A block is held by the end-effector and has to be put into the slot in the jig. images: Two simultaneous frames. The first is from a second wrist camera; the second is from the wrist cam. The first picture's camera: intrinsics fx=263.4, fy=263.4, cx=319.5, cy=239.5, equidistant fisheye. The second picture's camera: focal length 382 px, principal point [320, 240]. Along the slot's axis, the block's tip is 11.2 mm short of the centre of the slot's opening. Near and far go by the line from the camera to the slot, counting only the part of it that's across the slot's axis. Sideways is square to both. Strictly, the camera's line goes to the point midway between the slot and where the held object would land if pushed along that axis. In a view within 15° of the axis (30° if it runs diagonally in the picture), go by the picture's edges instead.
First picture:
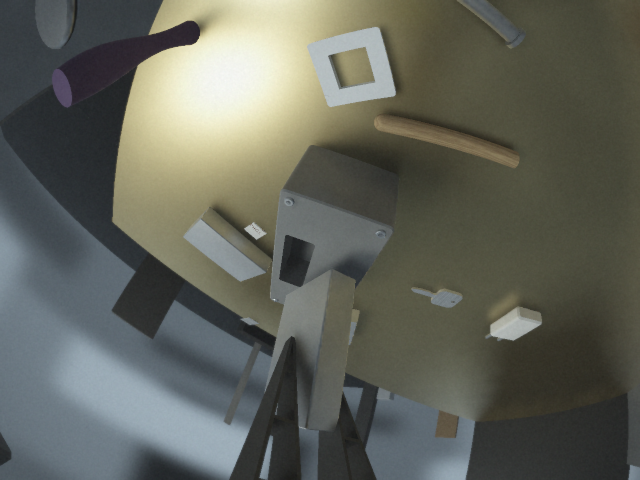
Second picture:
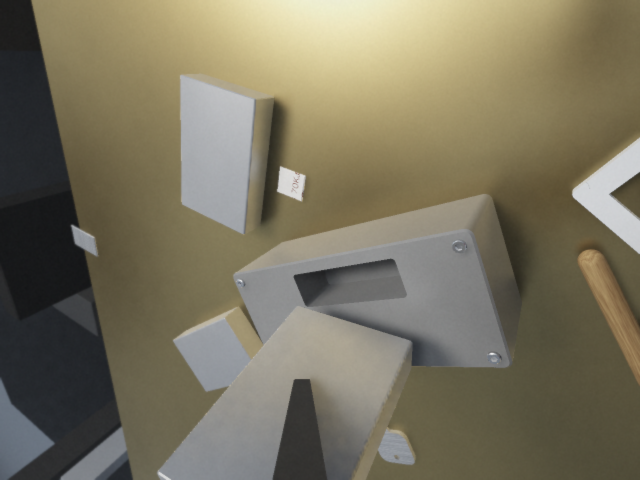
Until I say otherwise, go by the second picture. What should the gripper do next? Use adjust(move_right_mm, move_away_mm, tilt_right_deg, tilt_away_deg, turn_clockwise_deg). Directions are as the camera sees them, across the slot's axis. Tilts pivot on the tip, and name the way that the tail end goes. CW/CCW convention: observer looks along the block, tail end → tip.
adjust(-15.4, -9.2, -5, -6, -23)
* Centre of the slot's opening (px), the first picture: [294, 264]
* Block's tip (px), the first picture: [317, 288]
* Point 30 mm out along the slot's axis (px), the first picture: [277, 306]
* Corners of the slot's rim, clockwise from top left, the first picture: [285, 234], [315, 244], [302, 288], [278, 279]
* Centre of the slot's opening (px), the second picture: [345, 285]
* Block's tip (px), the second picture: [351, 335]
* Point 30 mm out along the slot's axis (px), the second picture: [309, 323]
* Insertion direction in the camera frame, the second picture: [0.50, -0.37, 0.78]
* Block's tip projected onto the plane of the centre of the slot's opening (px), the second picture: [362, 321]
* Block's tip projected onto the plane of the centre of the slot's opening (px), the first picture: [322, 273]

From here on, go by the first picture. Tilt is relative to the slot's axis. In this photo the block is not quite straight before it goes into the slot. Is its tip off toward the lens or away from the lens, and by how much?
Toward the lens, 2°

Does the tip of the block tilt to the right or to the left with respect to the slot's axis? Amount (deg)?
8° left

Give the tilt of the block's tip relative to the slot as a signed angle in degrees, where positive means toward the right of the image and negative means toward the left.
-8°
